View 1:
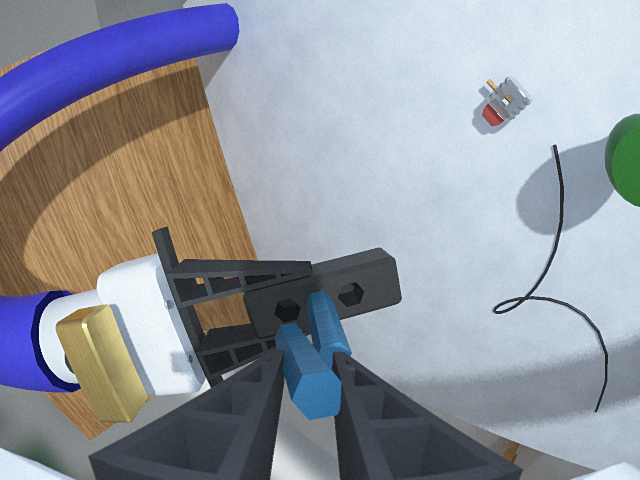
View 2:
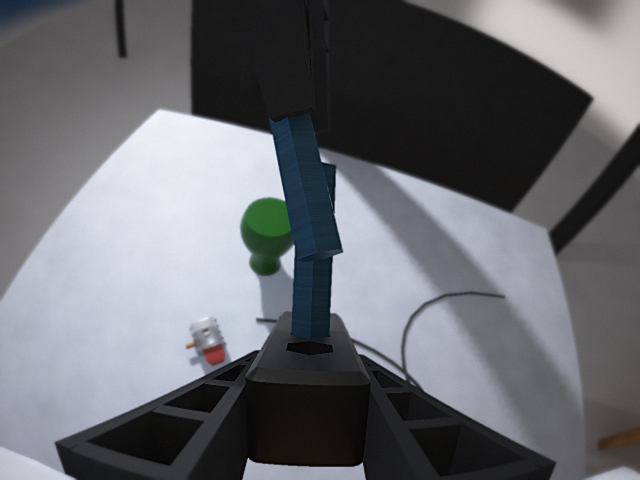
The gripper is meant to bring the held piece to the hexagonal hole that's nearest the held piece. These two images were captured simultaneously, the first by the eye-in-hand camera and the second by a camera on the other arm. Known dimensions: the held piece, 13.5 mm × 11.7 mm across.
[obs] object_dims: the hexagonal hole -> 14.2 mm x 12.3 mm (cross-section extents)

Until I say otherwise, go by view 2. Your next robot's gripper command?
Swing the held piece's rear end 15° right and 9° toward the camera, pivoting on its leading end. Twist it 8° counterclockwise, as seen from its rear end. Shift the held piece 2 mm left. Then push it straight in.
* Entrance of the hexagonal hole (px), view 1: (287, 310)
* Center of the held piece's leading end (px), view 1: (289, 336)
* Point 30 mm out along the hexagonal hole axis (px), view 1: (288, 338)
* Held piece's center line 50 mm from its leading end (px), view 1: (305, 368)
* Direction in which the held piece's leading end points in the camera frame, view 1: [-0.19, 0.09, 0.98]
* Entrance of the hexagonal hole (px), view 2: (309, 347)
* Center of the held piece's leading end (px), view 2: (321, 255)
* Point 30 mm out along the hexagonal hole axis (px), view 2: (314, 235)
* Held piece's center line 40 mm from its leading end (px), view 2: (292, 126)
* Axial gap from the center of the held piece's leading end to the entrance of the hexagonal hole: 25 mm
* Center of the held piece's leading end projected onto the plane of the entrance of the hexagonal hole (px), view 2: (317, 347)
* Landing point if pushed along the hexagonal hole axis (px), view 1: (288, 314)
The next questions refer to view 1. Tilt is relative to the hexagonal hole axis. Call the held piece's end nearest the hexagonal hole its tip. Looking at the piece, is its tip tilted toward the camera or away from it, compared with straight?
away
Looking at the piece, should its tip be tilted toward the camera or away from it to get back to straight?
toward
